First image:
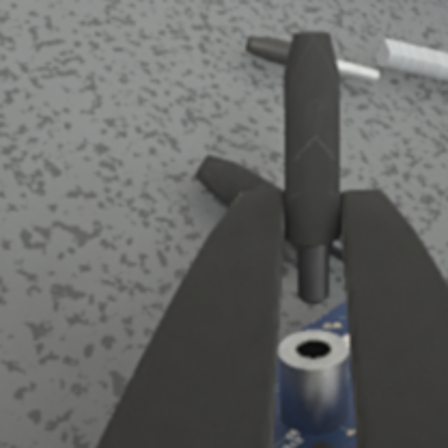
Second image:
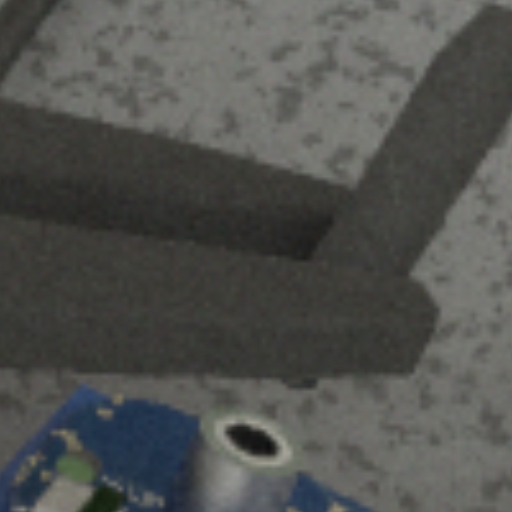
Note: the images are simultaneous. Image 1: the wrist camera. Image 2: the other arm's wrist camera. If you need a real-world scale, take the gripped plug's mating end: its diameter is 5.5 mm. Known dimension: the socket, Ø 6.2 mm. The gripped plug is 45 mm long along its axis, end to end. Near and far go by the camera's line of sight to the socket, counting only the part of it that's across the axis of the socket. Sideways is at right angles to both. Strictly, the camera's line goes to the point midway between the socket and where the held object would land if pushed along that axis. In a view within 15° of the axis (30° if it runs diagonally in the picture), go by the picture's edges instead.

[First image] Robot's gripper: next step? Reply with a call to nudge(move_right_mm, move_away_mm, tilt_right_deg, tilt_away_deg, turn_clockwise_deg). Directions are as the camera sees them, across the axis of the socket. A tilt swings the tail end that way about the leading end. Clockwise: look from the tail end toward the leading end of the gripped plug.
nudge(0.0, -0.9, 0, -7, 0)
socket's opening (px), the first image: (313, 349)
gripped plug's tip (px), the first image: (313, 300)
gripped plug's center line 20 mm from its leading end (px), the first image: (312, 183)
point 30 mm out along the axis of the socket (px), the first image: (312, 182)
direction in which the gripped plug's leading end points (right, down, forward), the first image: [0.01, 1.00, 0.07]
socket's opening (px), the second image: (252, 441)
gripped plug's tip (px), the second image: (289, 378)
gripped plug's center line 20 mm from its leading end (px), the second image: (383, 228)
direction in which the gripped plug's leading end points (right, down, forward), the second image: [-0.39, 0.79, 0.47]
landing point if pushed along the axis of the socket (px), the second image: (260, 441)
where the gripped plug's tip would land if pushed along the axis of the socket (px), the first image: (313, 346)
